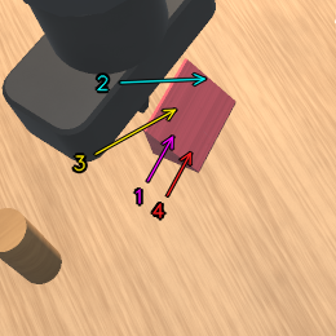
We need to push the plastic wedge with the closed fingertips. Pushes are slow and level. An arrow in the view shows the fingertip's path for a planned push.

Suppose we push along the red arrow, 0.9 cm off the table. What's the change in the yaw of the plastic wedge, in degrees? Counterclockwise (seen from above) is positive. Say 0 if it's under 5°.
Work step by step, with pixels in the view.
The push goes from (167, 195) to (190, 153).
In the view, it goes mostly up.
The center of mass is at (186, 116).
The push's line passes right of the center of mass.
Pushing up, right of the center of mass, turns it counterclockwise.
Answer: 8
